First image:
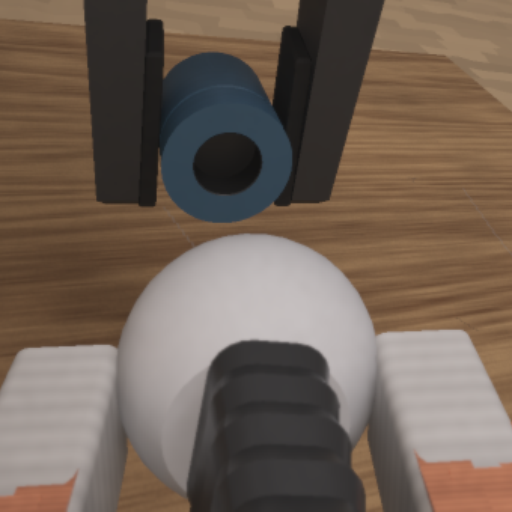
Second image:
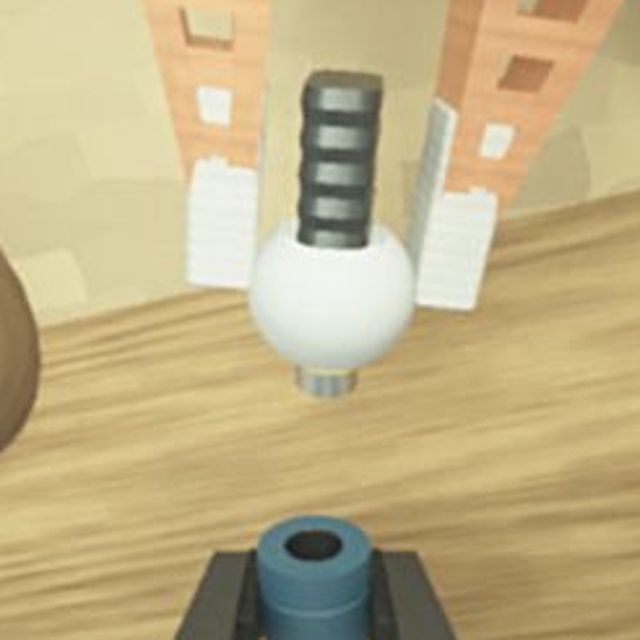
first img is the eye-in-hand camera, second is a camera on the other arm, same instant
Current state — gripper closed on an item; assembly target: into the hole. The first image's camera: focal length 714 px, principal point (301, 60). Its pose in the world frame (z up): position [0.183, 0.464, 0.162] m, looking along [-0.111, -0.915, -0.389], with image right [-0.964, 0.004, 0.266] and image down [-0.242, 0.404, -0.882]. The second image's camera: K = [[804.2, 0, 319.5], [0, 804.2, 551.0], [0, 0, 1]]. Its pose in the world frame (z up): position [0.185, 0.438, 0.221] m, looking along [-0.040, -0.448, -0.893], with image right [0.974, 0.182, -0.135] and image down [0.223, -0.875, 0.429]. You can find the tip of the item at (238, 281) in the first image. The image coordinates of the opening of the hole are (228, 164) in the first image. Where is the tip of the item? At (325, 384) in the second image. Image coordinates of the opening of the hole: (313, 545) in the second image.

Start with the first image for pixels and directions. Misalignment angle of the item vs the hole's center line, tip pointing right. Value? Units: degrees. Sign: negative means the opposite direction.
2.8
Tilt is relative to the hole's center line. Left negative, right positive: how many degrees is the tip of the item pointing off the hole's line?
2.8°
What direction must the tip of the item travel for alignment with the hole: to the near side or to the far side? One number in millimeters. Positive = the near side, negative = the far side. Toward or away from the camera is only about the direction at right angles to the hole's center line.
0
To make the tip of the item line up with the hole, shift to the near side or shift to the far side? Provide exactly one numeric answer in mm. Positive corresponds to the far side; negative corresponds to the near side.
0
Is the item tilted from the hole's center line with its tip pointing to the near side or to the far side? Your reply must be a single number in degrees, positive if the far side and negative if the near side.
4.1
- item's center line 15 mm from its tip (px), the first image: (251, 384)
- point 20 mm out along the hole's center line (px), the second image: (311, 426)
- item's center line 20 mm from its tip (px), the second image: (335, 231)
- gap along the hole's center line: 26 mm
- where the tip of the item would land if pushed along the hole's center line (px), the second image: (327, 544)
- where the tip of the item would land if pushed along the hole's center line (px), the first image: (212, 166)
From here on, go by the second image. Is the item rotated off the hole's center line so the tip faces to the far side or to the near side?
far side
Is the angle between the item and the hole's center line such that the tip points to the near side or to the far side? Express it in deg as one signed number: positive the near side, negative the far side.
-3.2
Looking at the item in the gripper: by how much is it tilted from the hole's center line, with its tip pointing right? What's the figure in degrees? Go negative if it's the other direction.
-3.9
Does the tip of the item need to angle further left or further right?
Further right
